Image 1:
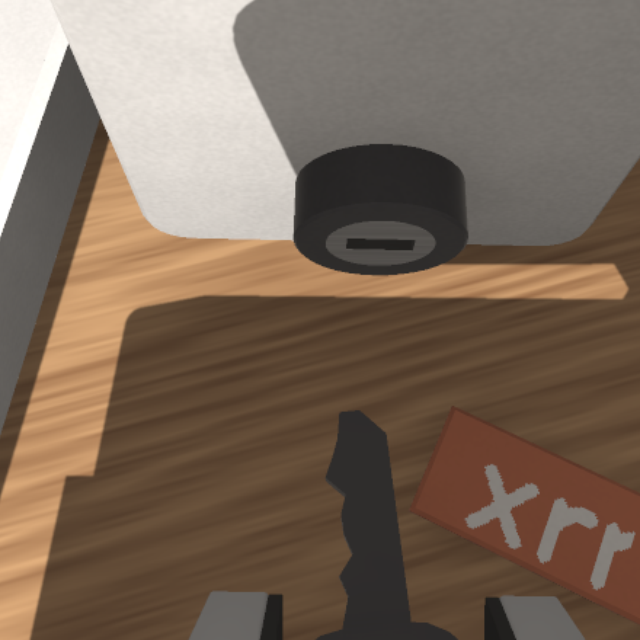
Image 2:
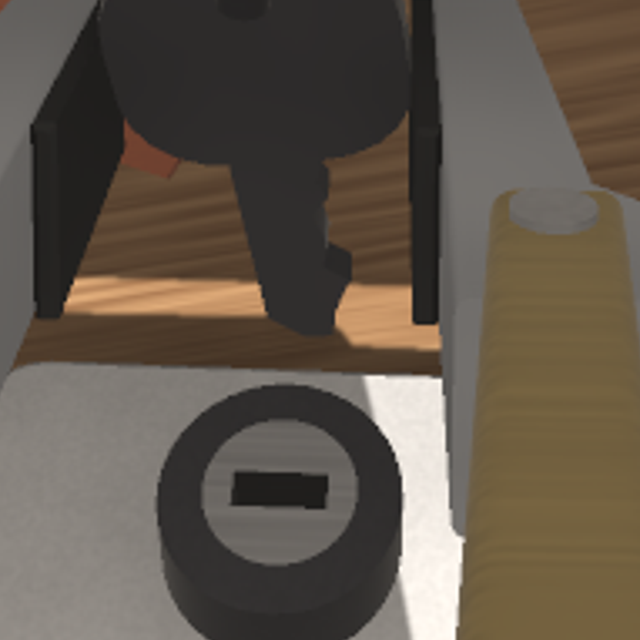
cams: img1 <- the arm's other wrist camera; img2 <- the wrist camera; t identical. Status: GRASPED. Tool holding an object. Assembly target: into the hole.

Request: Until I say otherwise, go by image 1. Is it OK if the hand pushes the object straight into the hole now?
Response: Not yet. Tilt the object's back end 7° left, pivoting on its tip. Move the object 4 mm right and 2 mm toward the camera. Then slide it straight in.
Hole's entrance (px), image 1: [380, 244]
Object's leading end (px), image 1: [349, 413]
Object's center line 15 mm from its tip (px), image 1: [364, 549]
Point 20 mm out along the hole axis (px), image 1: [381, 402]
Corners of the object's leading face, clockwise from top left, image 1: [339, 412], [359, 410], [358, 415], [339, 417]
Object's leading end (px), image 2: [319, 322]
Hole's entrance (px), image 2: [279, 489]
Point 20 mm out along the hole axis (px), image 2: [273, 352]
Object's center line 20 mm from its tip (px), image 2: [285, 165]
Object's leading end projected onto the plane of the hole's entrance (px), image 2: [322, 466]
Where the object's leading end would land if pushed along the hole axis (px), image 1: [350, 251]
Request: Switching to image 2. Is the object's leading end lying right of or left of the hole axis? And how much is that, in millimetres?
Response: Right, 4 mm
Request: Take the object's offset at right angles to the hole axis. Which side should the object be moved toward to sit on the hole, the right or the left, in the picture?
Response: left
